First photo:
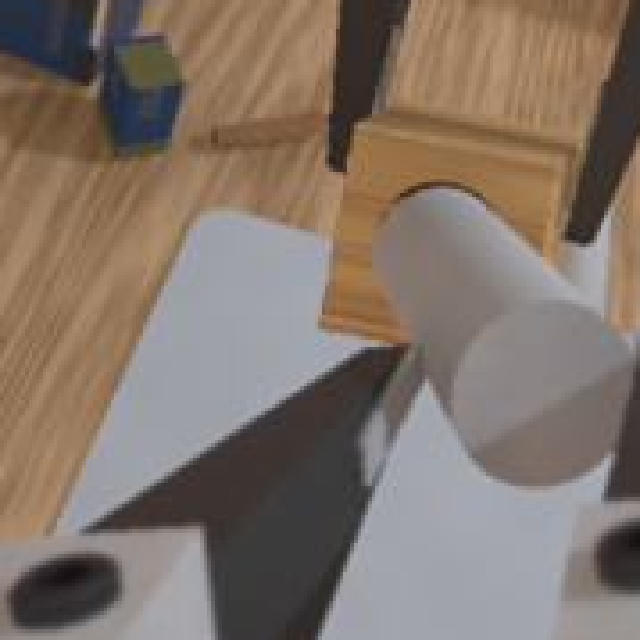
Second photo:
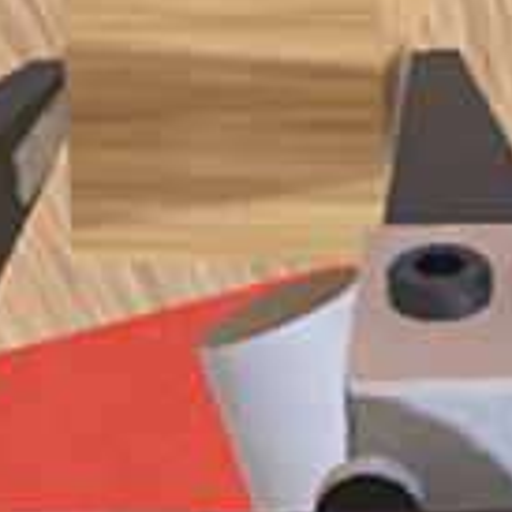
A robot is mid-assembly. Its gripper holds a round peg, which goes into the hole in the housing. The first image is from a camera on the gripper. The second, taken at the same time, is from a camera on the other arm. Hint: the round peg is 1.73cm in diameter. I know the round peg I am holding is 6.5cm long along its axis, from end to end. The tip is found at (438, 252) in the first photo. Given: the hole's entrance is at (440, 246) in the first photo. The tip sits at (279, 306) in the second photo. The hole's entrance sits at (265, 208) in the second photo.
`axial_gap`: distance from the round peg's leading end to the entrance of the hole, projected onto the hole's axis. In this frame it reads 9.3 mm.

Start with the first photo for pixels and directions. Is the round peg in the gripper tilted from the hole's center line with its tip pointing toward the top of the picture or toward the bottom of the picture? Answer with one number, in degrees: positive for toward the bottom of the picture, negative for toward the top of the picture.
1
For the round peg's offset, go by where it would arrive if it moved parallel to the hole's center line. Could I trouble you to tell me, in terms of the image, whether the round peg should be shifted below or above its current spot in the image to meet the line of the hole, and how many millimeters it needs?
Below, 1 mm
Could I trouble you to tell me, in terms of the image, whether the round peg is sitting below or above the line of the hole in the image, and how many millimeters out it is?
Above, 1 mm
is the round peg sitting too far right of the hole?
yes
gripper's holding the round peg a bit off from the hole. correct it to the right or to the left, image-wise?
to the left
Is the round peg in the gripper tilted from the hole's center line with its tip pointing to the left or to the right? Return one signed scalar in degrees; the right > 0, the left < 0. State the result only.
-21
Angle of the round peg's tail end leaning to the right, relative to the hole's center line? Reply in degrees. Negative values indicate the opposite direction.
21
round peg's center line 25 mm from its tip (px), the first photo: (471, 295)
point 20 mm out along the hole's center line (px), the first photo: (405, 283)
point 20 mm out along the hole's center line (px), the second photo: (270, 403)
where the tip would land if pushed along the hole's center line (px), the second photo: (276, 214)
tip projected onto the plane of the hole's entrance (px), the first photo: (453, 236)
